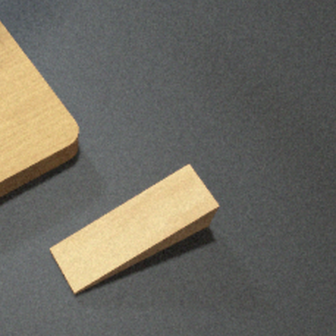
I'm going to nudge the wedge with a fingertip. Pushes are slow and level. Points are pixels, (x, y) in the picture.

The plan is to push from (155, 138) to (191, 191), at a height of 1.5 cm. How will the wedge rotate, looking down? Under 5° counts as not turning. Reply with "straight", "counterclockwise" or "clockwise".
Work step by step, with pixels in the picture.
In the picture, it goes mostly down.
The center of mass is at (148, 223). Projected to the push's height, it's at (150, 216).
The push's line passes right of the center of mass.
Pushing down, right of the center of mass, turns it clockwise.
Answer: clockwise
